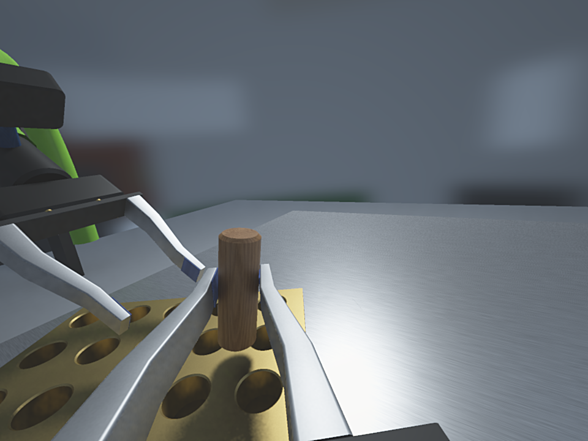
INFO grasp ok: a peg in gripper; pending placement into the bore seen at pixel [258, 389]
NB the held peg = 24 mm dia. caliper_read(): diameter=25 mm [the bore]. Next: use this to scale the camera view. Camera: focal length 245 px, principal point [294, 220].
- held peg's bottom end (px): [237, 339]
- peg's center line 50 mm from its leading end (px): [239, 268]
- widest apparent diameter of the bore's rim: 48 px
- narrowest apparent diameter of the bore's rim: 38 px
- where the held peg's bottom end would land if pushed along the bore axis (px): [239, 354]
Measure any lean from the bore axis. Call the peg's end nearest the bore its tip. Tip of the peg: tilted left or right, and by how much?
Left by 9°
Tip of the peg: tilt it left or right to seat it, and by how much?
Right by 9°
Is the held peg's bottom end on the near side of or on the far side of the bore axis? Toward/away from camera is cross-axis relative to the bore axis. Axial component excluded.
far side
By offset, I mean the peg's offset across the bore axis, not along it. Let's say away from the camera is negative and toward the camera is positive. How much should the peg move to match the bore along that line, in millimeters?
+29.1 mm
